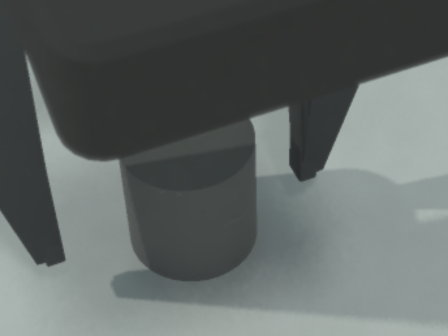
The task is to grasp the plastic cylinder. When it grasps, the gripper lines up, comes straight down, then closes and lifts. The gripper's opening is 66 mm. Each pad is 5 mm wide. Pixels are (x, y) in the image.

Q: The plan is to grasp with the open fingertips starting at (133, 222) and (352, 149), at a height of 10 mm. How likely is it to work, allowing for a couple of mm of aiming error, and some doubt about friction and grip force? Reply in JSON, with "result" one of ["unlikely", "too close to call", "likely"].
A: {"result": "too close to call"}
